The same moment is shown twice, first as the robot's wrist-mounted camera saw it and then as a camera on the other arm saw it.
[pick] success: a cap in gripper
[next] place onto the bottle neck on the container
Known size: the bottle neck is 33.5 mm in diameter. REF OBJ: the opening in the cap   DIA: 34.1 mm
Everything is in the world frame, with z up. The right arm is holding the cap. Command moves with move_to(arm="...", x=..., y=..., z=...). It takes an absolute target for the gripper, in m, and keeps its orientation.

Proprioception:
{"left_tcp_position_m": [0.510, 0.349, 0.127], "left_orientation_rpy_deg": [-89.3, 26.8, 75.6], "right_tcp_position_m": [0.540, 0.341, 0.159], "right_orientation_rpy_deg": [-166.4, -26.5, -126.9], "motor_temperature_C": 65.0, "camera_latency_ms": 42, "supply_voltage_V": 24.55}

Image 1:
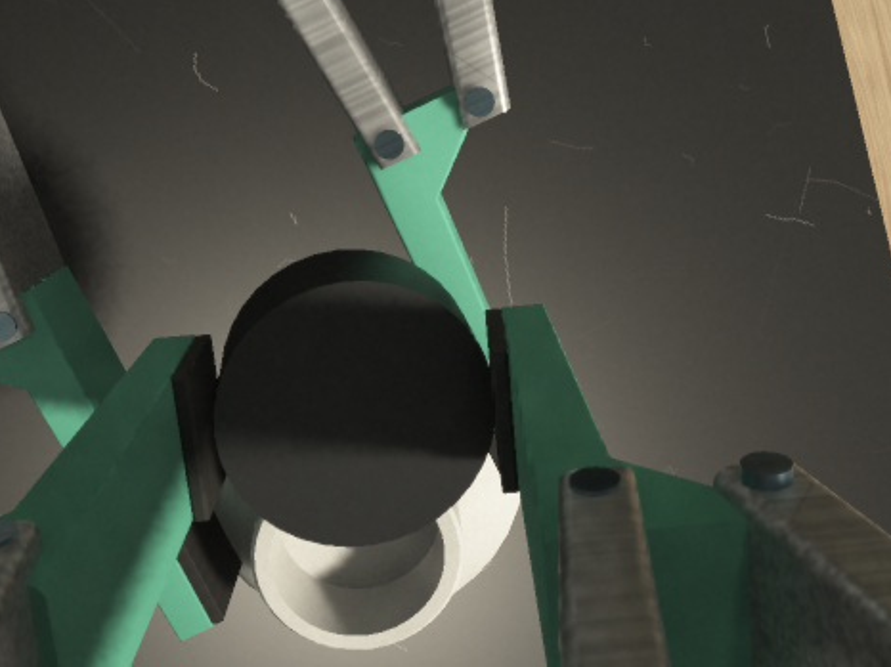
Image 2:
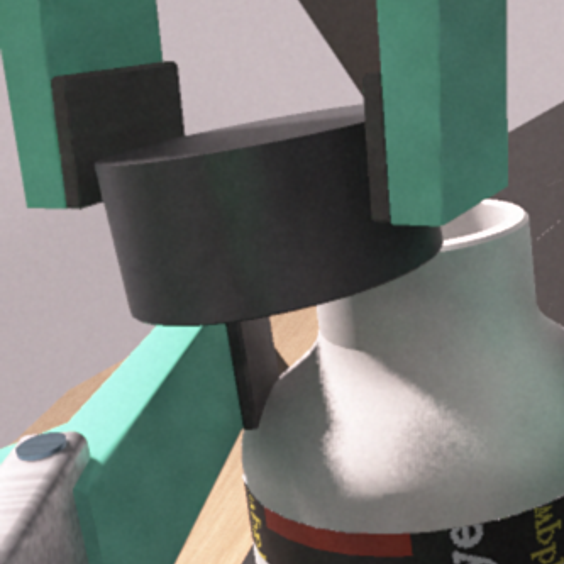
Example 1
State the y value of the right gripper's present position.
0.341
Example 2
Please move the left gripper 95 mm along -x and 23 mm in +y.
move_to(arm="left", x=0.415, y=0.372, z=0.127)
